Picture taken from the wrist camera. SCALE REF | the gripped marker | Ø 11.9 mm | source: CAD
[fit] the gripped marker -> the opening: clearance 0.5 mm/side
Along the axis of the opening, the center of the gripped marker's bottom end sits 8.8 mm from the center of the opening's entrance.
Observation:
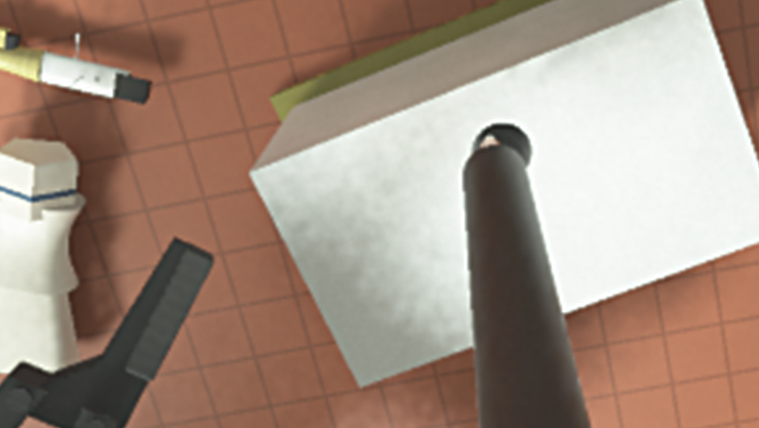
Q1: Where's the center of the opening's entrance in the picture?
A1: [502, 151]
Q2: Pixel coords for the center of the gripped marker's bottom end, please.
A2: [488, 138]
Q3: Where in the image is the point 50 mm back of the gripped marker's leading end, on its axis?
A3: [503, 232]
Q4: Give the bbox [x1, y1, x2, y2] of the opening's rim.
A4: [472, 122, 533, 180]
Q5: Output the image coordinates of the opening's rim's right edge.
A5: [533, 150]
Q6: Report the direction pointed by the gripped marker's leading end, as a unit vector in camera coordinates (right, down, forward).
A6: [-0.04, -0.33, 0.94]
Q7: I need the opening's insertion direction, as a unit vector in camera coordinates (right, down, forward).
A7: [0.01, -0.33, 0.94]
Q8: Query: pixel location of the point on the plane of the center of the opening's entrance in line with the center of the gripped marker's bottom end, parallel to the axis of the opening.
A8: [488, 126]
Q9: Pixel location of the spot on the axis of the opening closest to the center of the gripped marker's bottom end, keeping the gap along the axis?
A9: [503, 164]
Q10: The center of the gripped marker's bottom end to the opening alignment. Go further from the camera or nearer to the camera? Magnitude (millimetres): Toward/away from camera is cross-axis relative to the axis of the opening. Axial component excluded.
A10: further, 5.7 mm
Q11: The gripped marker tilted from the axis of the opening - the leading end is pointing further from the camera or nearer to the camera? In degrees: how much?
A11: 0 degrees
